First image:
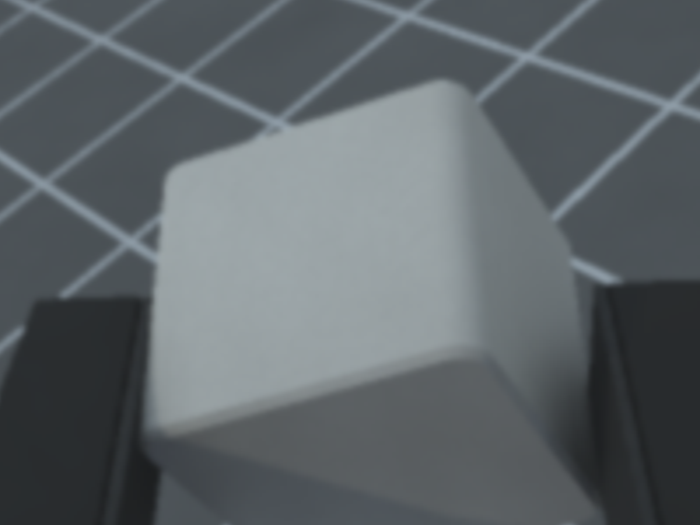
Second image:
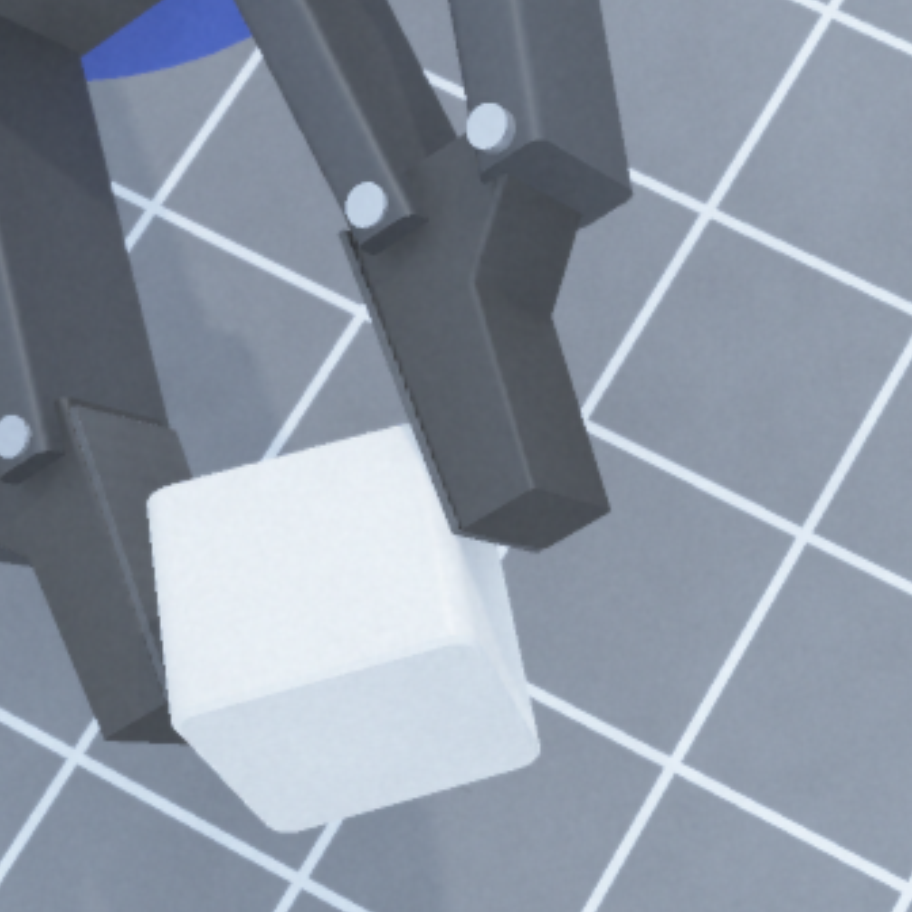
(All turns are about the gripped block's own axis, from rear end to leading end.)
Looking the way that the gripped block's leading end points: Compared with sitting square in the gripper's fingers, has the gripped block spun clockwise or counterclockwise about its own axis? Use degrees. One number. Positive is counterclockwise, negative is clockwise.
24.5
